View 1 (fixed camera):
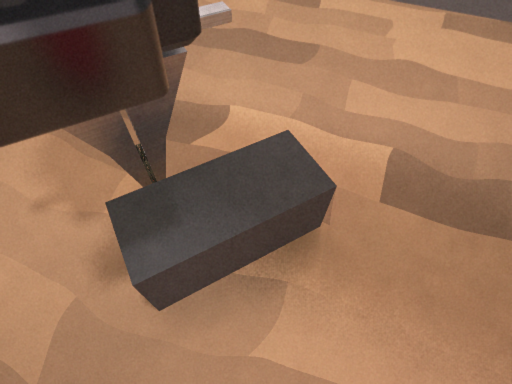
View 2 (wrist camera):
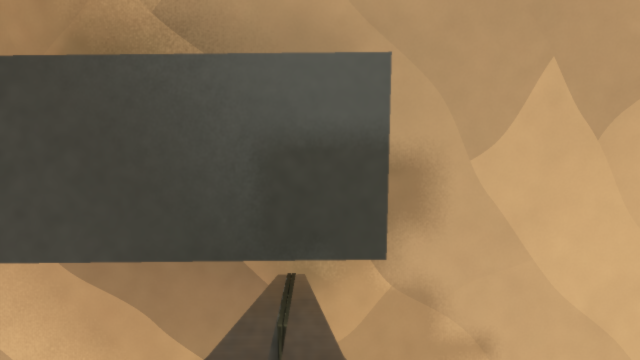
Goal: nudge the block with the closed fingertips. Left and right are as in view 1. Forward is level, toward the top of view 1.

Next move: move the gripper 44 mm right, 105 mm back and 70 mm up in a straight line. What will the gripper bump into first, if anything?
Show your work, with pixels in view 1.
Path of the gripper's tip: (155, 184) to (179, 347)
Height above the table: 9 mm to 79 mm
After 22 mm, a finger hits the block at (148, 185).
Answer: The block
